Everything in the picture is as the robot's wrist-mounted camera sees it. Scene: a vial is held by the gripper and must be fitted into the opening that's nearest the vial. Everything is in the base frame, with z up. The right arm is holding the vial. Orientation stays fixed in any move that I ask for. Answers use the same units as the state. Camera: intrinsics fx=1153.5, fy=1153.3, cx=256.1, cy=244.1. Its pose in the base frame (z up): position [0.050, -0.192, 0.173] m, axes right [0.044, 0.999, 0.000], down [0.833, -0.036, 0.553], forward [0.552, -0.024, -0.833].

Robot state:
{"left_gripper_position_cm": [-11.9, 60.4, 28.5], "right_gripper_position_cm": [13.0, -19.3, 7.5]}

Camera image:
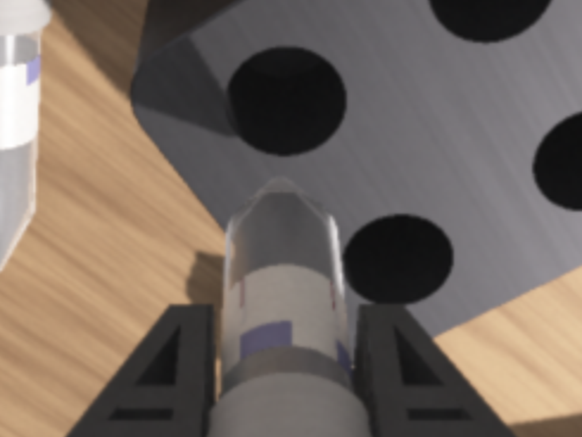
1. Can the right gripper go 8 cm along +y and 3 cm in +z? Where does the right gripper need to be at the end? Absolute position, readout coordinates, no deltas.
[13.0, -11.3, 10.5]

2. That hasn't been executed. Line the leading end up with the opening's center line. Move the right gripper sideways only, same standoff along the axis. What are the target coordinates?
[12.1, -19.2, 7.5]
